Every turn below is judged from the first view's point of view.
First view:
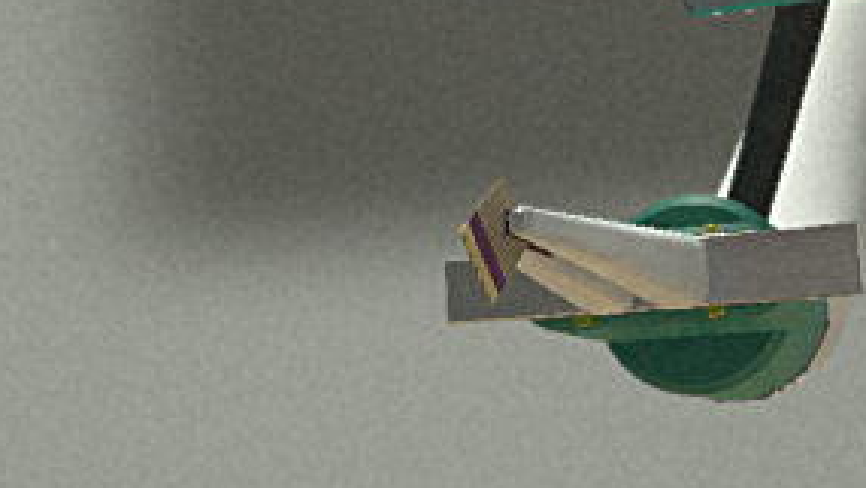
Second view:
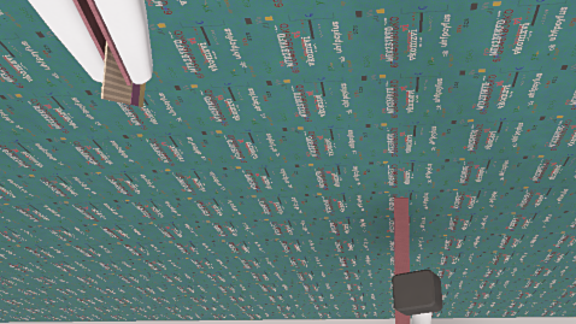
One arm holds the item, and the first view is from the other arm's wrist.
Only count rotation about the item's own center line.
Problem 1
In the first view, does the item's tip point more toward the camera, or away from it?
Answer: toward

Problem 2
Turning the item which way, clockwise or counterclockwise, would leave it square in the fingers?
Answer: clockwise
